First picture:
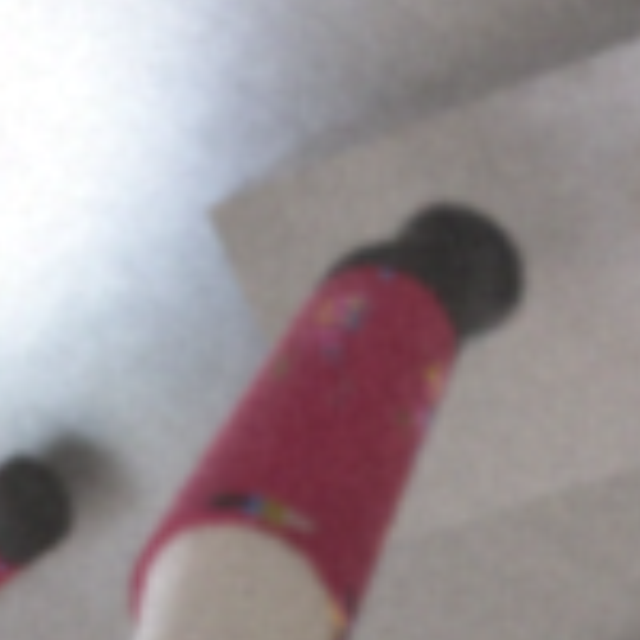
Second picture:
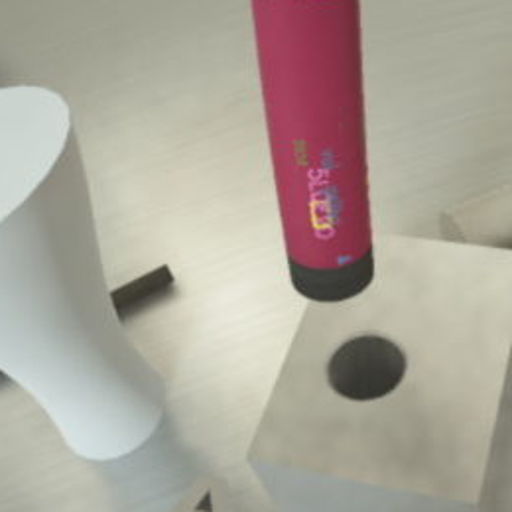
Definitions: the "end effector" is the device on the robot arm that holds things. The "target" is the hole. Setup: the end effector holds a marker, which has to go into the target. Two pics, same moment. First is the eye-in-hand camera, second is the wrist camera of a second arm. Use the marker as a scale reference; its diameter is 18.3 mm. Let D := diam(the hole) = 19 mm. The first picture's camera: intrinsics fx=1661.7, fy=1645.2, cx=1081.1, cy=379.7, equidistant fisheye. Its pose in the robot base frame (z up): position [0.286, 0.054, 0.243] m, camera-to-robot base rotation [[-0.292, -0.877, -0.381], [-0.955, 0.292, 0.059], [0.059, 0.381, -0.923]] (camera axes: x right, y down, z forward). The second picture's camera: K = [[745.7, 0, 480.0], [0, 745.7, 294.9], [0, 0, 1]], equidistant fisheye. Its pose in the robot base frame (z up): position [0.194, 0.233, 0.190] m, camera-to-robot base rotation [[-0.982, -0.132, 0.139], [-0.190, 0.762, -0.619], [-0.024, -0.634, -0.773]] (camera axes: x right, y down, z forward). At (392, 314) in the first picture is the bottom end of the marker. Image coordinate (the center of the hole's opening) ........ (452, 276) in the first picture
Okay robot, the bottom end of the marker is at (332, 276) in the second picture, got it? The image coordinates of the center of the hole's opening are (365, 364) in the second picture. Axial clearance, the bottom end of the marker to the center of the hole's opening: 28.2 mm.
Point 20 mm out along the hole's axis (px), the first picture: (404, 329)
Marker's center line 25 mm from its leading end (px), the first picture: (347, 397)
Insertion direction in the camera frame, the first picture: [-0.06, -0.38, 0.92]
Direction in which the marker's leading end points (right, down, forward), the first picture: [-0.20, -0.38, 0.91]
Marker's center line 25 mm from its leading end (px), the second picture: (321, 181)
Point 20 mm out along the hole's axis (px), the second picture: (352, 313)
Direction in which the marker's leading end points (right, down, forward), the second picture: [-0.04, 0.72, 0.69]
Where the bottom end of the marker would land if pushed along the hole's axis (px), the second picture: (353, 351)
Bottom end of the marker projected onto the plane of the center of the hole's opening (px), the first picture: (460, 240)
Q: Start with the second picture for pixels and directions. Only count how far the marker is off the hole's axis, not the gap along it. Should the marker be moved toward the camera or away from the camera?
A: toward the camera
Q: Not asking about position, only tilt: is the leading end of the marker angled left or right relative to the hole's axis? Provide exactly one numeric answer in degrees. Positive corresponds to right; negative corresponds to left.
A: -6
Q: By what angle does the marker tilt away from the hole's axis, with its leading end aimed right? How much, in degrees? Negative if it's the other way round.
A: -6
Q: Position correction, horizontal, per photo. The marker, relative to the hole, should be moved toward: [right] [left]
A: Right
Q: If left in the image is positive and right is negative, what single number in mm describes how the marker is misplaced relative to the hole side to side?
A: +2.0 mm
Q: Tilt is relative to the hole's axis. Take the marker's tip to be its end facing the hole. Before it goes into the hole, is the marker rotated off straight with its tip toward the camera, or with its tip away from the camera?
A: It's rotated with its tip toward the camera.
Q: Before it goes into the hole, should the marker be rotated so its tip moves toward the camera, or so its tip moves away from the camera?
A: It should be rotated so its tip moves away from the camera.
